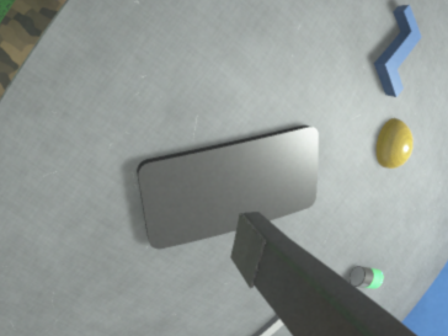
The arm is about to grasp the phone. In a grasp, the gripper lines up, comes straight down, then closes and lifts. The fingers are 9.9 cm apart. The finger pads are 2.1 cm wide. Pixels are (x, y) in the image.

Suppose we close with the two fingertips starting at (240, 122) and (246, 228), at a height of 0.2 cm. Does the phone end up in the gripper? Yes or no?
Yes
